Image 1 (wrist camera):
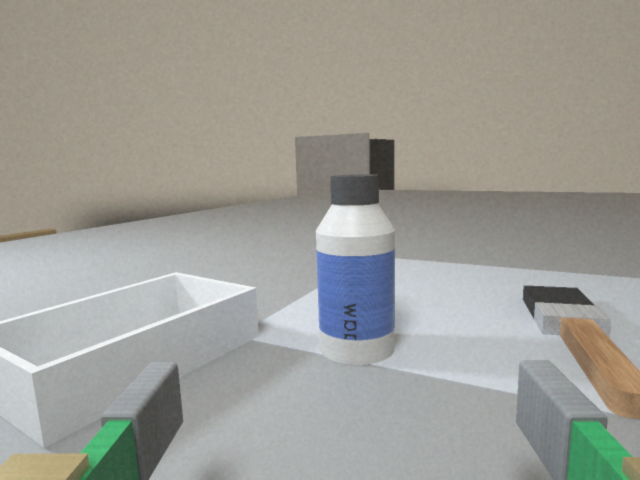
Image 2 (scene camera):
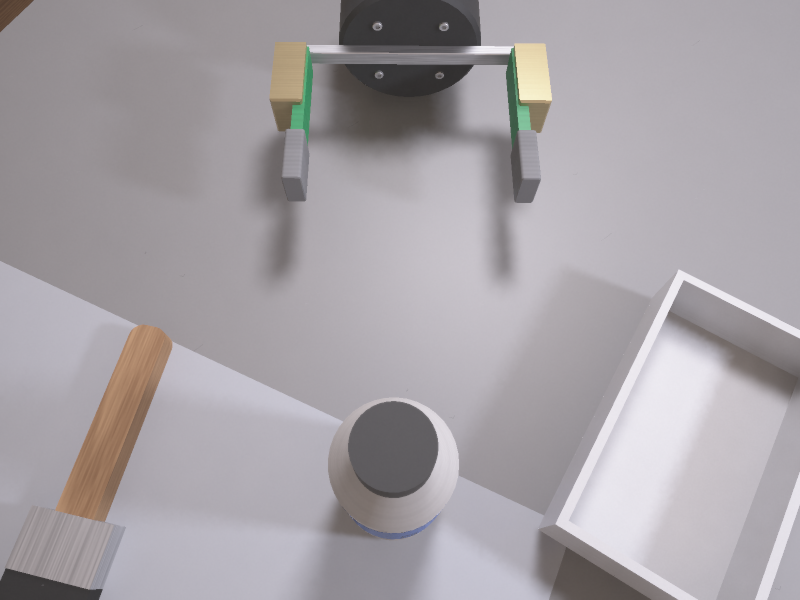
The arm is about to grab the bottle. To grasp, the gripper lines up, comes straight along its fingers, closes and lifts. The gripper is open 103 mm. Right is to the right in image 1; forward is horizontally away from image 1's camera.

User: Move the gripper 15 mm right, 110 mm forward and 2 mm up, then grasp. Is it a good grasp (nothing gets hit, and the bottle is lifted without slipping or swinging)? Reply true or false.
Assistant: false

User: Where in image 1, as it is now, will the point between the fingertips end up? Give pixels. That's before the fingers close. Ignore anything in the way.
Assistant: (360, 283)
